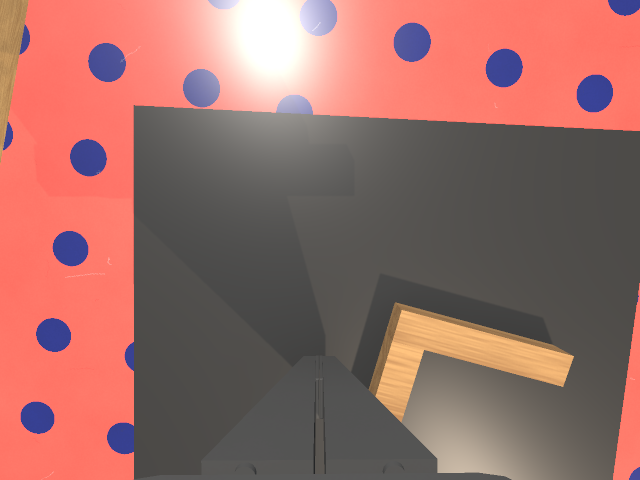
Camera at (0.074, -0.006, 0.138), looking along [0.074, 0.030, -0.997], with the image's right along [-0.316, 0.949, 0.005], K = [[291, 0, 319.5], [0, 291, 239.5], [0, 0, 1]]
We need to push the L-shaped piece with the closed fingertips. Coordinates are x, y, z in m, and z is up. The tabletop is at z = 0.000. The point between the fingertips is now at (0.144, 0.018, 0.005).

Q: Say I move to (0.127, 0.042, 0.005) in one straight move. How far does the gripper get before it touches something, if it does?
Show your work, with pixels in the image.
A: Path of the gripper's tip: (319, 372) to (380, 355)
Height above the table: 0.005 m to 0.005 m
After 0.019 m, a finger hits the L-shaped piece at (379, 386).
Answer: About 0.019 m
